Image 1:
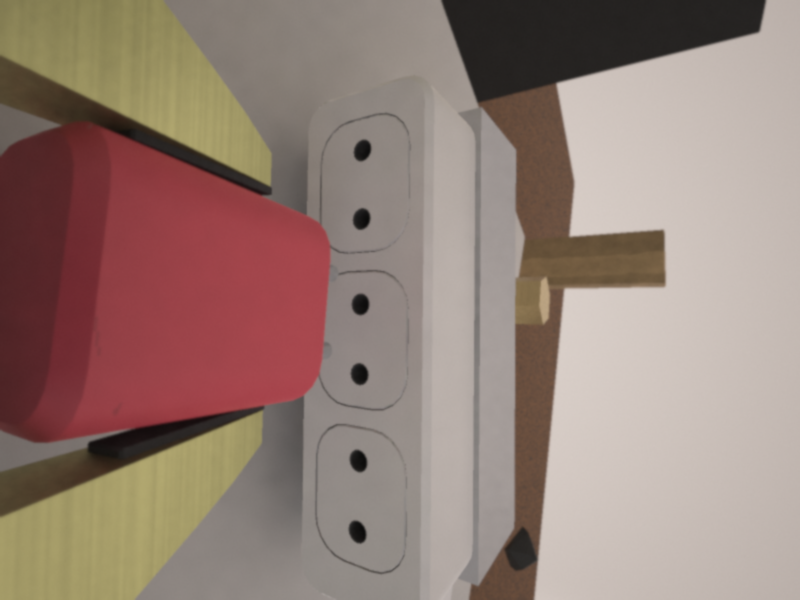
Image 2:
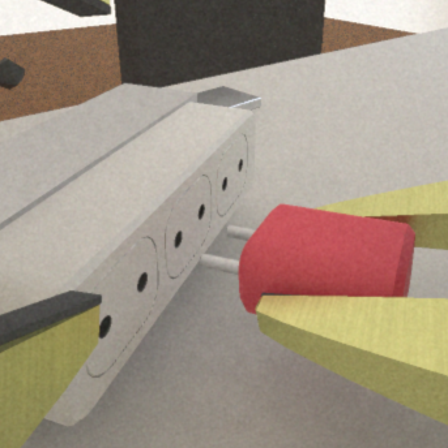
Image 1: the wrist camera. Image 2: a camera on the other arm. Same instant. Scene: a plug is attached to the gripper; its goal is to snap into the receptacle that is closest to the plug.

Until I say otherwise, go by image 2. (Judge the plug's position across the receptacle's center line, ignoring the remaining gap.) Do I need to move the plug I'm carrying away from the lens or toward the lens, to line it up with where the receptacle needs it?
I need to move it away from the lens.

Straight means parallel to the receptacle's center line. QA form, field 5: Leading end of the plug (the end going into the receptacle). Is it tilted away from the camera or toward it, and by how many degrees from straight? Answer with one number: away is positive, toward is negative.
6°

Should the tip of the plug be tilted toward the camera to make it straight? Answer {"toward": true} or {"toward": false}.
{"toward": true}

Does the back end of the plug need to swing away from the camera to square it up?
Yes

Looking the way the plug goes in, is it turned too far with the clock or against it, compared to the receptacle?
With it

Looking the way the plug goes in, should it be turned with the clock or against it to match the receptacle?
Against it

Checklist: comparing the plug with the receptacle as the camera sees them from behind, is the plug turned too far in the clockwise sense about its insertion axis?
Yes

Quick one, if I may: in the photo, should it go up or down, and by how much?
Up, 4.7 mm

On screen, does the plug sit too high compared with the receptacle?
No
